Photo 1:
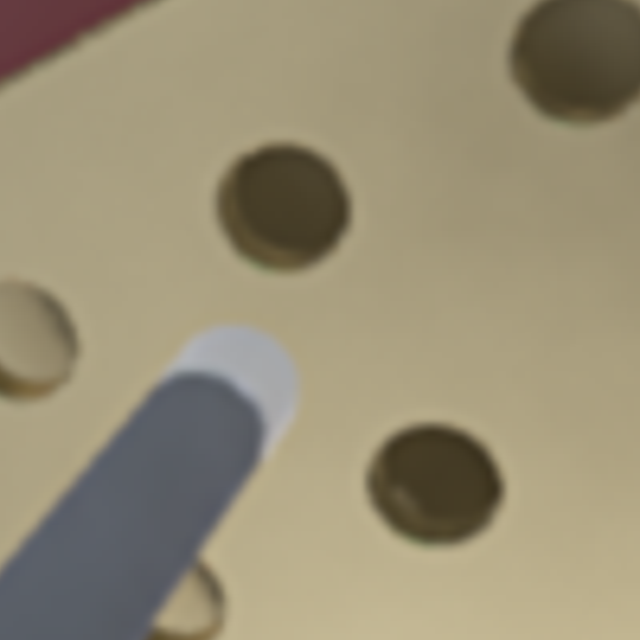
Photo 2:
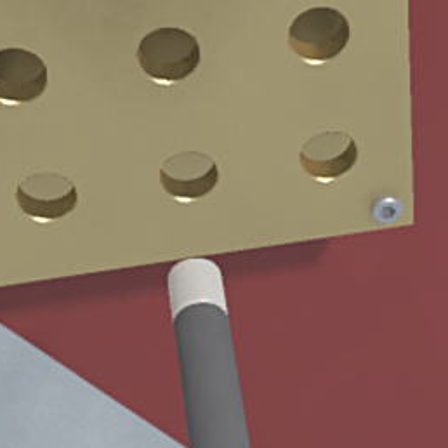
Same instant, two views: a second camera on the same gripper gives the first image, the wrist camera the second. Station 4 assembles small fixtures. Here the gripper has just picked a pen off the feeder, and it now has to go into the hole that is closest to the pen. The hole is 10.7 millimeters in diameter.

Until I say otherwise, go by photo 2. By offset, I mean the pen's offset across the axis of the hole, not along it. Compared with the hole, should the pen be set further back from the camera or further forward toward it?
Further back

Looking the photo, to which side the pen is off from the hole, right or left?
Left
